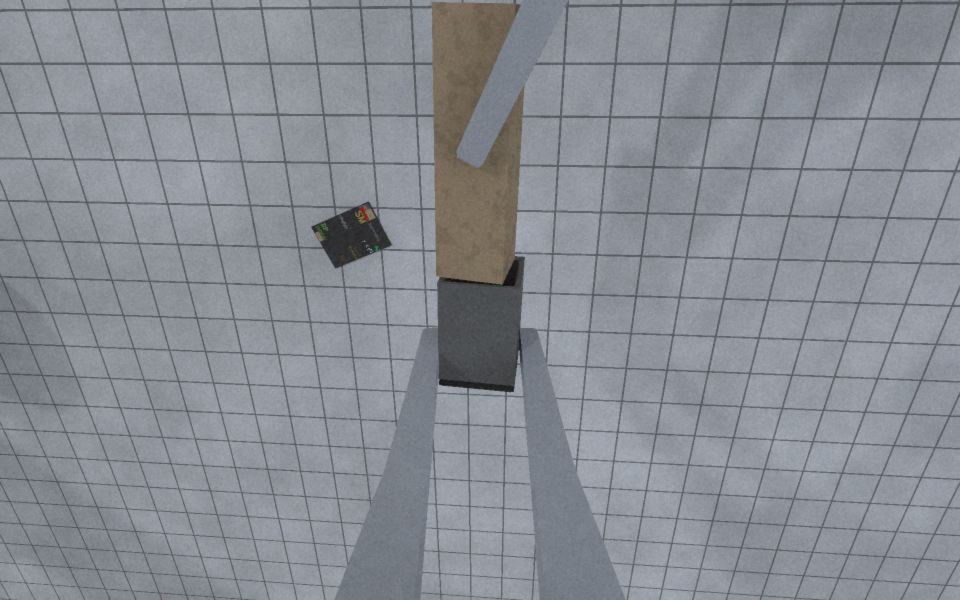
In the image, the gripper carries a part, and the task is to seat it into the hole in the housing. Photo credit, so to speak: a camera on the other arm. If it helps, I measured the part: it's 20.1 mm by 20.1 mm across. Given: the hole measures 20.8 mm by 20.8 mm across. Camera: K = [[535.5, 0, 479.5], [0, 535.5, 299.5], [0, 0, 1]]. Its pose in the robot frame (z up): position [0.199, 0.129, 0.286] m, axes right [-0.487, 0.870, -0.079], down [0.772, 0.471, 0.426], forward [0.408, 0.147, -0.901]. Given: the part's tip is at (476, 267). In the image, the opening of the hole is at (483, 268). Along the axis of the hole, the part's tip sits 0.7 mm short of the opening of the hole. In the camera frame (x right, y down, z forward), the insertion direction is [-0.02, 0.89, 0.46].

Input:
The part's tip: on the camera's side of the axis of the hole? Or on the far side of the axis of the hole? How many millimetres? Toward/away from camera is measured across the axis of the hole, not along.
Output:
0 mm

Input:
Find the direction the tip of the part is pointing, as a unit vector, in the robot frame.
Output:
[0.88, 0.47, -0.03]

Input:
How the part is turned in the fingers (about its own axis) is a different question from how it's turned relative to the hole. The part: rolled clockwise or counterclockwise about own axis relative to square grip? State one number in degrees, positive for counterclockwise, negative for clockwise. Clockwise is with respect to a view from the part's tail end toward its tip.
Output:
-6

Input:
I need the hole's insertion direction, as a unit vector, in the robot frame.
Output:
[0.88, 0.47, -0.03]

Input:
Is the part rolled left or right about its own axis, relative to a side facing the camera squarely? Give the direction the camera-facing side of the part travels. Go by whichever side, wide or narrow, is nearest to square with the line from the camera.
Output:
left

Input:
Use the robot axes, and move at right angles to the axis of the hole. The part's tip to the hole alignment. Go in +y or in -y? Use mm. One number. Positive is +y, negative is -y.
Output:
+2

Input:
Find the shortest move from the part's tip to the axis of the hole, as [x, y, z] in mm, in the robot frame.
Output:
[-1.0, 1.8, -0.5]

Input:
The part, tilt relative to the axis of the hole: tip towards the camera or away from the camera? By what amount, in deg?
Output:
0 degrees

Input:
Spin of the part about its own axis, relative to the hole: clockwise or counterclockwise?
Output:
clockwise

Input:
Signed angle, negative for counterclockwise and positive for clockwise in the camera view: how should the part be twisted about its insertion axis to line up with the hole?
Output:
-6°

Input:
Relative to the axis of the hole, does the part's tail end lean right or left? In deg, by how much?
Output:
0 degrees
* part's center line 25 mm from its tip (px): (478, 187)
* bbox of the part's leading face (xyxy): [436, 251, 514, 284]
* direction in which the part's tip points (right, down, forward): [-0.02, 0.89, 0.46]
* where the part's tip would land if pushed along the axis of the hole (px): (476, 269)
